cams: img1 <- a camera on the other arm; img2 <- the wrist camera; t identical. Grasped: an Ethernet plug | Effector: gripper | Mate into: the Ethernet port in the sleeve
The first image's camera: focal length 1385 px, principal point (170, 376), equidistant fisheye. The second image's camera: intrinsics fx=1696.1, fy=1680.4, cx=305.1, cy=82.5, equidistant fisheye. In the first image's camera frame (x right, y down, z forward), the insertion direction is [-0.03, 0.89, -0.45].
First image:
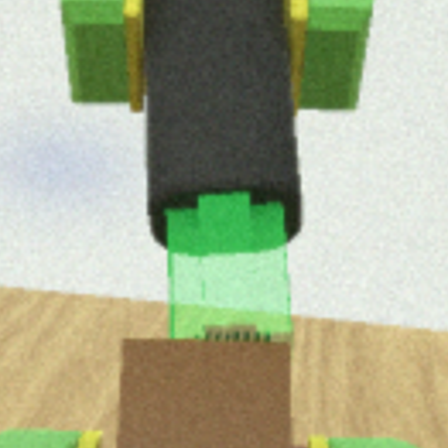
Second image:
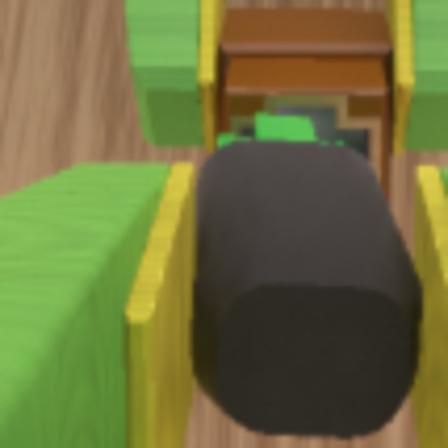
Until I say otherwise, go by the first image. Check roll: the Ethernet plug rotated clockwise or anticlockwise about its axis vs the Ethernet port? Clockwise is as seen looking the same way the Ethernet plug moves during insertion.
Clockwise
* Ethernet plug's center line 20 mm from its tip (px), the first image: (223, 182)
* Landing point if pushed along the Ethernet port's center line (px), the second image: (278, 166)
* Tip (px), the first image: (232, 353)
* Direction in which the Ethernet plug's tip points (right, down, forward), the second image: [-0.06, -0.19, 0.98]
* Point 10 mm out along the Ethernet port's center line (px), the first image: (208, 283)
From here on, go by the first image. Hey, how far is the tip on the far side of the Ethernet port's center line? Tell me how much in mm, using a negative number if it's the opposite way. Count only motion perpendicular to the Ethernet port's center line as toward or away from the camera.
0.2
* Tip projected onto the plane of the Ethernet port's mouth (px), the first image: (232, 375)
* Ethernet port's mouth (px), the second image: (305, 164)
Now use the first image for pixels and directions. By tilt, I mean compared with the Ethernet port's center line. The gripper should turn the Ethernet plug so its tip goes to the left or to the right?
So the tip goes to the left.
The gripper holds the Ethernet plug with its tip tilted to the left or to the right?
The tip is tilted to the right.
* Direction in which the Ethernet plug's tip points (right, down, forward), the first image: [0.02, 0.90, -0.44]
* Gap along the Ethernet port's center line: 2.4 mm
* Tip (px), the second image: (278, 172)
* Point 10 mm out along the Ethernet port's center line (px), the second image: (305, 191)
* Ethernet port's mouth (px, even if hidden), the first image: (205, 373)
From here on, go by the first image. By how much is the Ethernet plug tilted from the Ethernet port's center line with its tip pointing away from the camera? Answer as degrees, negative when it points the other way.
0.2
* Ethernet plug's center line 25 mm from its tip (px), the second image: (292, 248)
